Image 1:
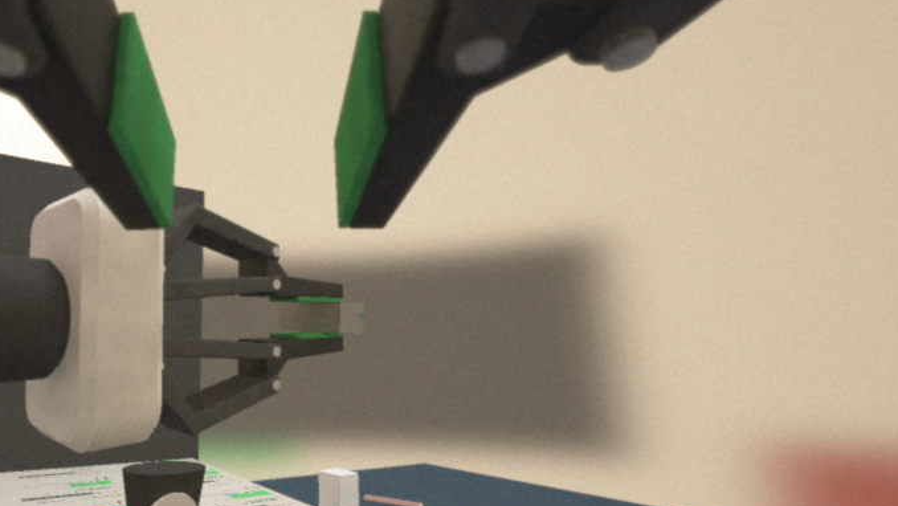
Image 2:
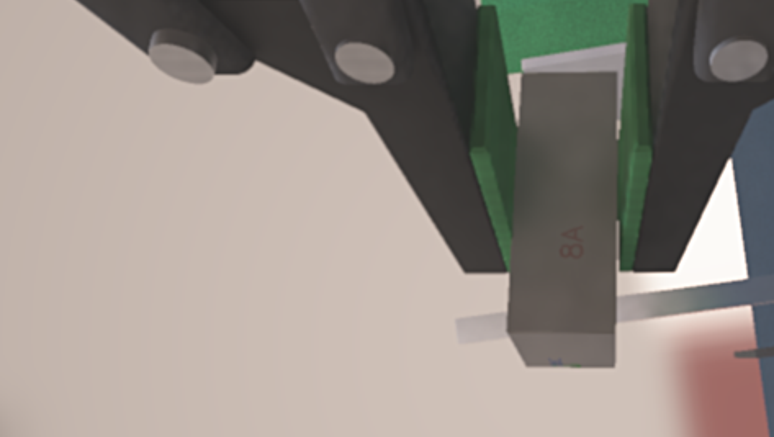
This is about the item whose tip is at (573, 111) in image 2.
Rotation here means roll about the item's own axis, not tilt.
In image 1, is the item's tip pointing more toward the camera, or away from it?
toward

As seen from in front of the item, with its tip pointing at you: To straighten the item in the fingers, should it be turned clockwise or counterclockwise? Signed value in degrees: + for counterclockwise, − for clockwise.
+2
